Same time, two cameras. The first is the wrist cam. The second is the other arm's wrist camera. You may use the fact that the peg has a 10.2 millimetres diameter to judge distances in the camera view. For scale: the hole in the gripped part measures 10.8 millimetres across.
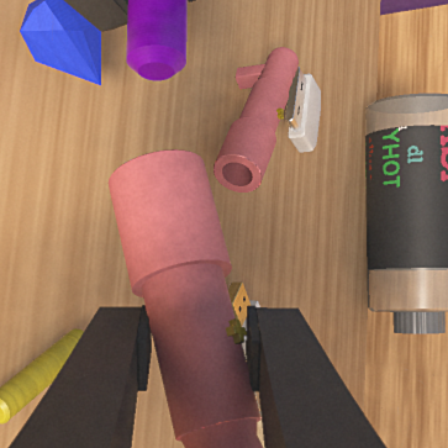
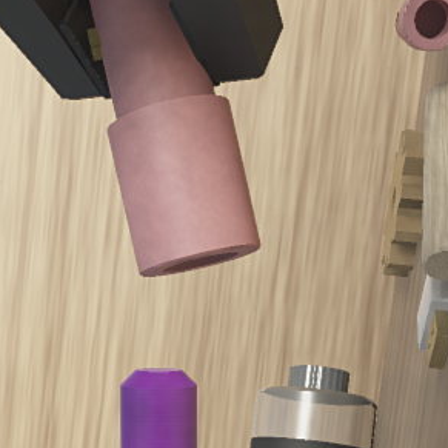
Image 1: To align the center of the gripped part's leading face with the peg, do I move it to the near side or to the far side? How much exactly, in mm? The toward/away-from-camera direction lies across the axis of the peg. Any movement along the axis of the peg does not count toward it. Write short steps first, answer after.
Image 1: leading end at (156, 173), peg at (156, 71)
Image 2: leading end at (200, 262), peg at (158, 369)
Let g be the gap along the axis, d the offset away from image 1's camera, and s the offset to the right in image 1
s ≈ 0.4 mm
In image 1 it looks 17.4 mm out along the axis: 0.87 g + 0.49 d = 17.4
In image 2 it looks 5.8 mm across the axis (right is positive): 0.59 d - 0.81 s = 5.8
Solving: g = 14.2 mm, d = 10.4 mm
Answer: 10.4 mm to the near side
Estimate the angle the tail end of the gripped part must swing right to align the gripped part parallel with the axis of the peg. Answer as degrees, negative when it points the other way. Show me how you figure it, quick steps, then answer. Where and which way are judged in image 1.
Leading end at (156, 173)
30 mm back along its center line: (195, 334)
If it were straight, that would be at (152, 341)
The difference has a component of 42.8 px right
At about 6.07 px/mm, that's 42.8 / 6.07 = 7.1 mm
Its tail end leans asin(7.1 / 30) = 14° that way, so its leading end points left
Answer: -14
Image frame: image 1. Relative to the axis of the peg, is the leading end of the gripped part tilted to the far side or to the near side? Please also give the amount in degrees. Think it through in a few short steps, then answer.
If it were straight, the gripped part would be seen about 67° from end-on
It's seen about 65° from end-on
Its tail end leans 67 - 65 = 2° to the near side, so its leading end points to the far side
Answer: 2 degrees to the far side
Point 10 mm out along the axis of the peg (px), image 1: (154, 125)
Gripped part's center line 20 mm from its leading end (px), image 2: (168, 118)
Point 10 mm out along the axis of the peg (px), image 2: (158, 293)
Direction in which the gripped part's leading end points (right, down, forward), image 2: [0.22, 0.97, 0.05]
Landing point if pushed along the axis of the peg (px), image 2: (199, 364)
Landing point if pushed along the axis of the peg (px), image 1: (157, 100)
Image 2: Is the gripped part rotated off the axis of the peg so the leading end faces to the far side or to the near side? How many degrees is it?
5 degrees to the near side
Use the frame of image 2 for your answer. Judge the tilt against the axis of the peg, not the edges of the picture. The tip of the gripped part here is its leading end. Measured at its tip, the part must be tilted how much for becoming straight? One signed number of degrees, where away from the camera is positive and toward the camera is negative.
+5°
